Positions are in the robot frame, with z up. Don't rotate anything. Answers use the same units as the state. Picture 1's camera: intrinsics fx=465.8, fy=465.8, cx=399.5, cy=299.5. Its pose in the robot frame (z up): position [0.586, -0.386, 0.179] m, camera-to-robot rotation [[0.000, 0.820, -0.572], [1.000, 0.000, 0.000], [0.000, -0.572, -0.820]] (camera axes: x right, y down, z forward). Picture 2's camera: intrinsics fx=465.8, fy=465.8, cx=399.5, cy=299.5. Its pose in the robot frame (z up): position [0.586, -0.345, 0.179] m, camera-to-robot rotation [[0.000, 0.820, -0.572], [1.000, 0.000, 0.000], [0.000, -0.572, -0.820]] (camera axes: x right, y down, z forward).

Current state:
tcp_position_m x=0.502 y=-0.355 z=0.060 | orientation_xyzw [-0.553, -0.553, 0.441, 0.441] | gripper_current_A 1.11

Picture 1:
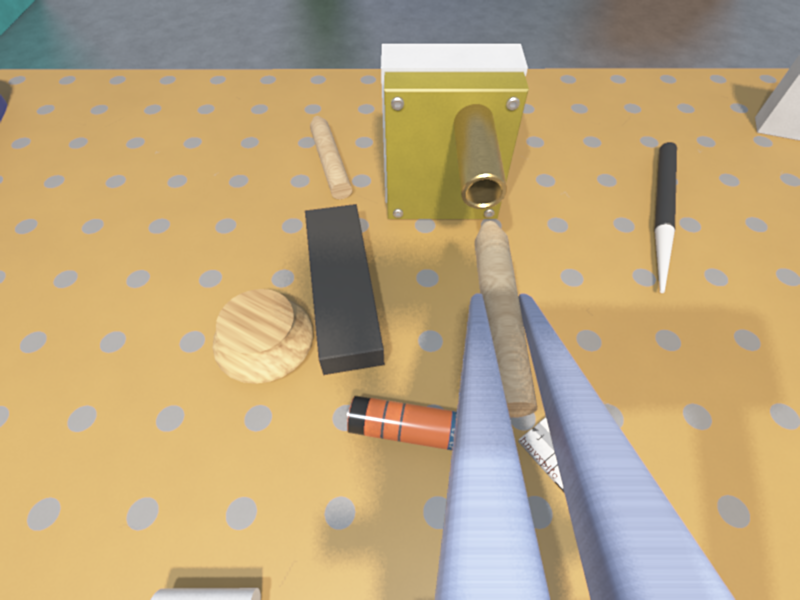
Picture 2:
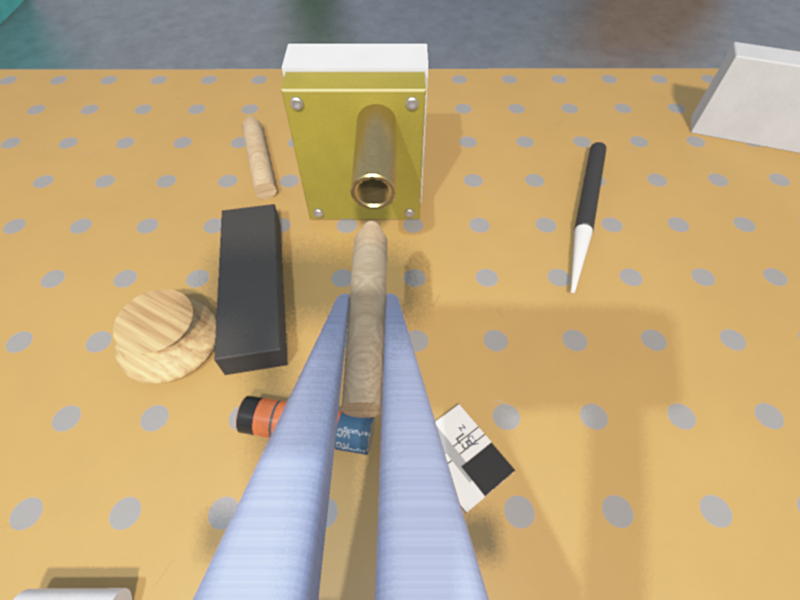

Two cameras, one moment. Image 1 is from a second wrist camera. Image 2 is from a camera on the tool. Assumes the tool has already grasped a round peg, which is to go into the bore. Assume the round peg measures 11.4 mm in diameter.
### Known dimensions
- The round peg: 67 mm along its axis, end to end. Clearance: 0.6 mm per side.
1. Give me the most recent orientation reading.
[-0.553, -0.553, 0.441, 0.441]
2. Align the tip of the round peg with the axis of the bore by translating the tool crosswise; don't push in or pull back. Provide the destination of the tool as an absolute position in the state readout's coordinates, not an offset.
x=0.502 y=-0.355 z=0.060
